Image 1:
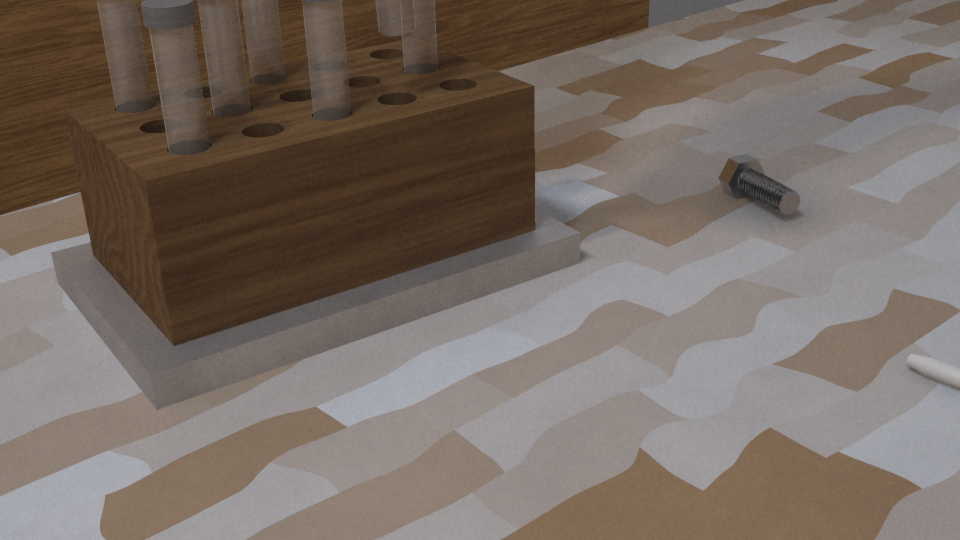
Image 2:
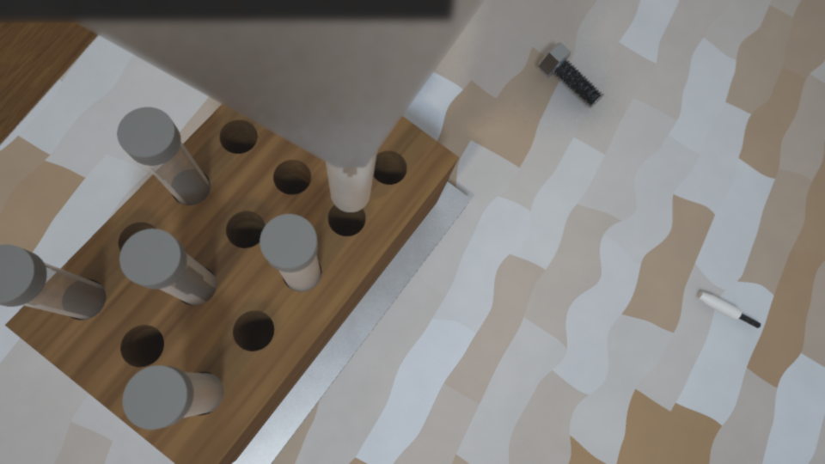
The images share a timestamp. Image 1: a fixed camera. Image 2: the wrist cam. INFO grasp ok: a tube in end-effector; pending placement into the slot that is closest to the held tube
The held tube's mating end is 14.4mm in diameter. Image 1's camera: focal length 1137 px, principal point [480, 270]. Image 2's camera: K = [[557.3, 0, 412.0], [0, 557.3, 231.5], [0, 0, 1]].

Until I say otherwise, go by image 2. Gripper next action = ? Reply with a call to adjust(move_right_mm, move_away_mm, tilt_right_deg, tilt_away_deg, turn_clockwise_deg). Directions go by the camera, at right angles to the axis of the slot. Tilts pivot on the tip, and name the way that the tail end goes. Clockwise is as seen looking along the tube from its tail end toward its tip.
adjust(-1.3, -1.6, 0, 6, 0)
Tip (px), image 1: [397, 31]
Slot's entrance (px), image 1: [397, 98]
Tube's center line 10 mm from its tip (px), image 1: [395, 6]
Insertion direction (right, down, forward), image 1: [0.03, 0.89, 0.45]
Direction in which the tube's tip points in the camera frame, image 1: [0.06, 0.84, 0.54]
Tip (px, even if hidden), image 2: [350, 193]
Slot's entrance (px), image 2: [346, 218]
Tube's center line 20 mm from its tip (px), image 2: [350, 180]
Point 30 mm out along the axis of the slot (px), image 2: [346, 194]
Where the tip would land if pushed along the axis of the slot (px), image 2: [350, 214]
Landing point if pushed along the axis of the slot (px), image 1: [401, 97]
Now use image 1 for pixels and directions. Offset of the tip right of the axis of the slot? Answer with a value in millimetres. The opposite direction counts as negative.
+1.9
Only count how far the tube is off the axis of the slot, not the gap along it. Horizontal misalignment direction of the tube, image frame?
right
